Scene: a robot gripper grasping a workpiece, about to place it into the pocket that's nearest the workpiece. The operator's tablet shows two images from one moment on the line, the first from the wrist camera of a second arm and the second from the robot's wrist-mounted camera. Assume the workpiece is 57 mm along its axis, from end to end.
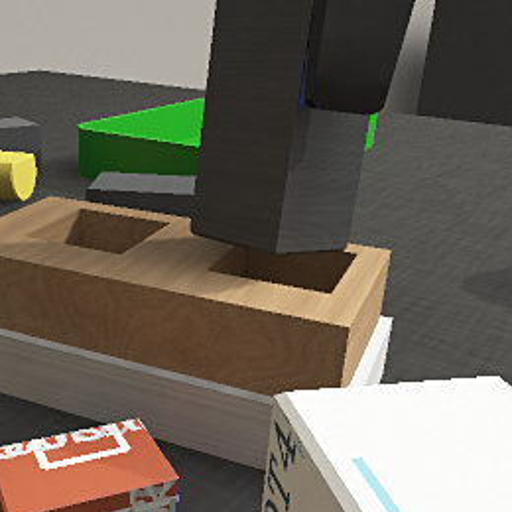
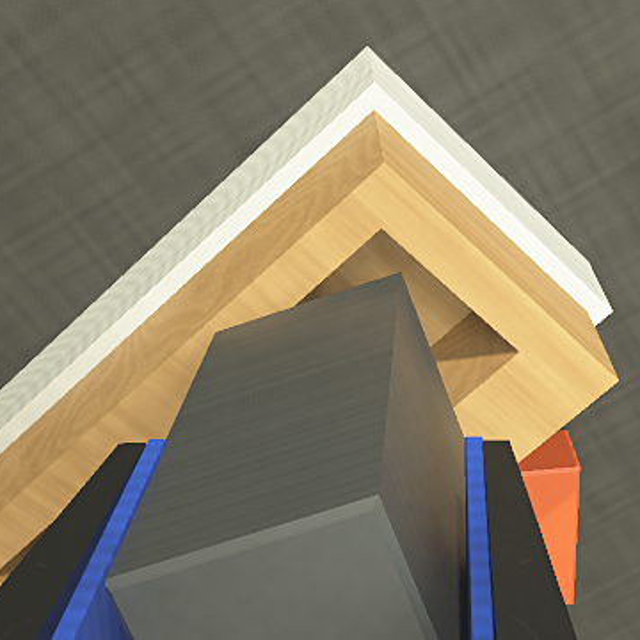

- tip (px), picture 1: (267, 243)
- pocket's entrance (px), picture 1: (284, 261)
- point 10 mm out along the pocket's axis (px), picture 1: (289, 221)
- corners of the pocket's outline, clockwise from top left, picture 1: (206, 270), (247, 235), (358, 253), (331, 294)
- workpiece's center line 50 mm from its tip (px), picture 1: (299, 23)
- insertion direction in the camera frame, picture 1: [-0.02, 0.91, 0.42]
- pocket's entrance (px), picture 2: (378, 356)
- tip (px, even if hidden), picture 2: (342, 384)
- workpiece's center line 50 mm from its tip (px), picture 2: (299, 617)
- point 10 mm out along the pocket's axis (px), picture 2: (383, 397)
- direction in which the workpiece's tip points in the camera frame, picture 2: [0.00, -0.27, 0.96]
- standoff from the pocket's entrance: 3 mm
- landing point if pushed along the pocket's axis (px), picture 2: (341, 371)
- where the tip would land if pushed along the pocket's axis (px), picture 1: (266, 255)
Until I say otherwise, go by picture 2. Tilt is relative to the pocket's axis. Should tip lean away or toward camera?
toward
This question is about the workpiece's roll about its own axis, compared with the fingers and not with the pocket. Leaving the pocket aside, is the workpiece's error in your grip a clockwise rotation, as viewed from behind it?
No
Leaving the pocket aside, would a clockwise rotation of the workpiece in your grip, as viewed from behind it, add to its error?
No
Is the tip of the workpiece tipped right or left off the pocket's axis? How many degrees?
right, 7 degrees
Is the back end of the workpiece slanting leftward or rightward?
It slants leftward.
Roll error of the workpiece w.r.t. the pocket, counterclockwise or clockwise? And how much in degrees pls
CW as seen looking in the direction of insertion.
clockwise, 24 degrees
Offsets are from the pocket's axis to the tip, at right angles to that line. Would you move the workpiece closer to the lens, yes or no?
Yes
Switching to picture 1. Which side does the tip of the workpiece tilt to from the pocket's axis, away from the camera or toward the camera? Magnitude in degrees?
toward, 10 degrees
